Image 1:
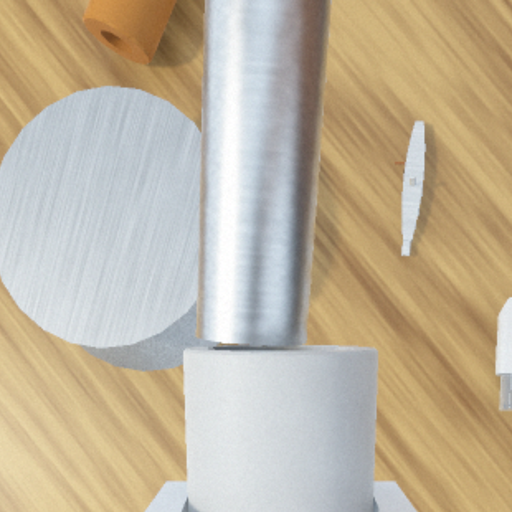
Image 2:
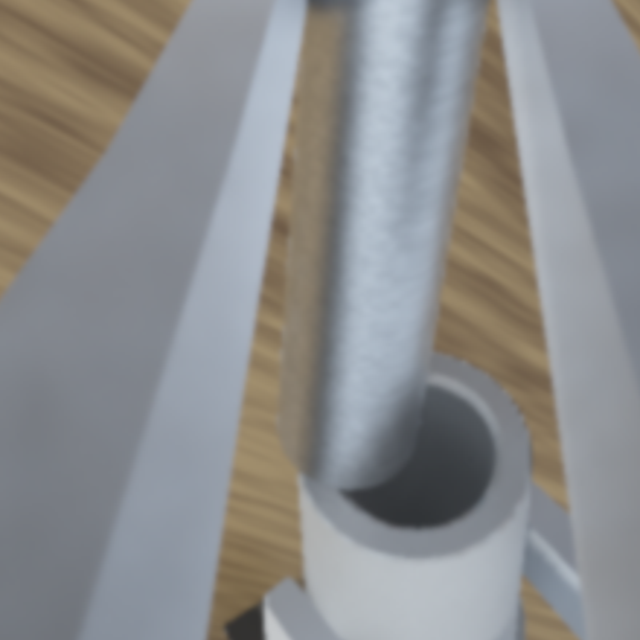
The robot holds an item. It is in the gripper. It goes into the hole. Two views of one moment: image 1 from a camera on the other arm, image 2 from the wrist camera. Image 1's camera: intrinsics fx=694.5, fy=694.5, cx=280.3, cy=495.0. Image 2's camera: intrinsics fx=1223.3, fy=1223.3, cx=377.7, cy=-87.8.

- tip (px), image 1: (251, 339)
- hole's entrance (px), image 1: (280, 348)
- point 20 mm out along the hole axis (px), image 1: (280, 211)
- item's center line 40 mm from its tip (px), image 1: (265, 66)
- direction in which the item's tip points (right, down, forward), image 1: [-0.06, 0.95, 0.30]
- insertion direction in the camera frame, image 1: [0.00, 0.97, 0.25]
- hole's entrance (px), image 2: (414, 446)
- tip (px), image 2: (347, 423)
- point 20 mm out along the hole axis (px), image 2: (416, 343)
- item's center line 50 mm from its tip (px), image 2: (380, 136)
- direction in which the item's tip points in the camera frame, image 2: [-0.08, 0.84, 0.53]
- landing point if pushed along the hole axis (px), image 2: (347, 428)
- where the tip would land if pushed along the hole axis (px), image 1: (251, 346)

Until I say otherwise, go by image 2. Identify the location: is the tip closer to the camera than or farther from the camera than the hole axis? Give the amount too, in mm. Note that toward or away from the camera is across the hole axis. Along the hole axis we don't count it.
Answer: farther, 2.6 mm

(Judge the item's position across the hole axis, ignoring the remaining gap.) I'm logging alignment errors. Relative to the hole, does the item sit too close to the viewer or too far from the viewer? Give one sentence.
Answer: It sits too far from the viewer.

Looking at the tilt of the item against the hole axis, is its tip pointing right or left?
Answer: left

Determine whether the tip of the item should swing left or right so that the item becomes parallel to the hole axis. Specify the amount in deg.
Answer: right, 5 deg

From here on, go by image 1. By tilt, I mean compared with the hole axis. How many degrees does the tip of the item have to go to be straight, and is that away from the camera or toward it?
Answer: 4°, toward the camera

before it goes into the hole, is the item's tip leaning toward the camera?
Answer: no
